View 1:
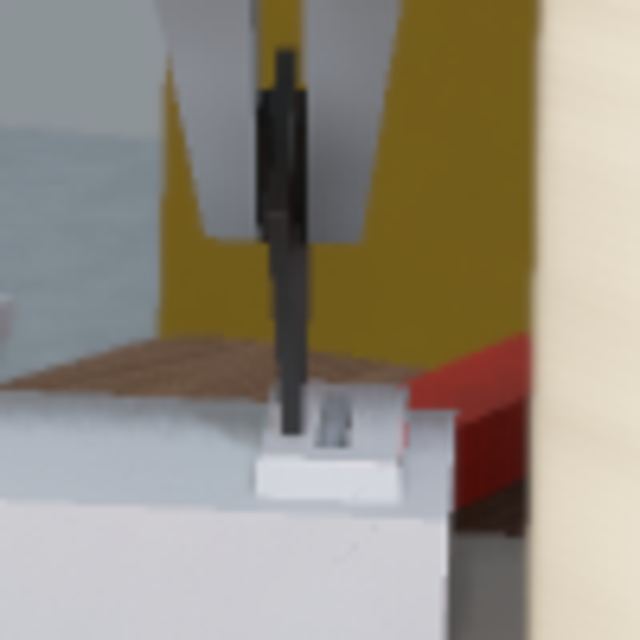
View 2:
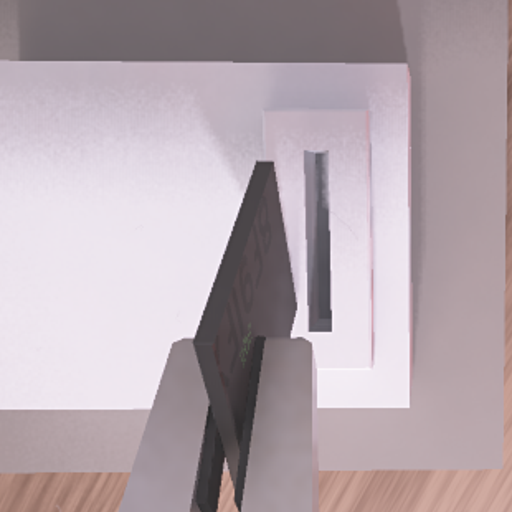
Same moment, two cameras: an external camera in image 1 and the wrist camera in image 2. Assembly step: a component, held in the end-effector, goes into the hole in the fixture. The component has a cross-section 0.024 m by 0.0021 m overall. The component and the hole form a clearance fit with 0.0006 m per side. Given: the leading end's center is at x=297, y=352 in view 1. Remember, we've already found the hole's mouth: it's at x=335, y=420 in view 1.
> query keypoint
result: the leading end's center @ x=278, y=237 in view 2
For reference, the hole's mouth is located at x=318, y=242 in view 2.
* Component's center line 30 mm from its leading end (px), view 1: x=282, y=144
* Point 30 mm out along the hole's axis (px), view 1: x=346, y=135
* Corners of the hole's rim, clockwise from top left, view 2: x=303, y=150, x=328, y=150, x=332, y=332, x=308, y=332
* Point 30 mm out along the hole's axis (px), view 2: x=283, y=262
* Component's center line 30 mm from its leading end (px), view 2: x=229, y=410
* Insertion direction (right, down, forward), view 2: [-0.03, -0.16, 0.99]
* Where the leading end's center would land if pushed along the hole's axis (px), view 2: x=286, y=234
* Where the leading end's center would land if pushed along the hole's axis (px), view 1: x=295, y=416

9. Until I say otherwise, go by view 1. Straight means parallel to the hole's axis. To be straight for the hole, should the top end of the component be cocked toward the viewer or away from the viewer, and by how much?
Away from the viewer, 34°

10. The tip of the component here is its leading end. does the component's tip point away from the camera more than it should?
yes

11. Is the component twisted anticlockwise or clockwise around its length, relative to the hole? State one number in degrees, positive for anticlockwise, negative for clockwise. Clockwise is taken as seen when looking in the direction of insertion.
0

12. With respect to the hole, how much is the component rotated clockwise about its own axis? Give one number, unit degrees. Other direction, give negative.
0

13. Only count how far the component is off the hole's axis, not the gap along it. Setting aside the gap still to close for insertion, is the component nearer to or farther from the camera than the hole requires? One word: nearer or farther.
farther

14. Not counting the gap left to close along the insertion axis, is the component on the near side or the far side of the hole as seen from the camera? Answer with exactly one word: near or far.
far

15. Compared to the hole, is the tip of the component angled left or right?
Right.

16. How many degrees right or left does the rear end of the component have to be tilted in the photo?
4° right.

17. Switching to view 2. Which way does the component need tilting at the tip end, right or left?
Left

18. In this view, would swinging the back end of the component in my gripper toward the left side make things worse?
Yes
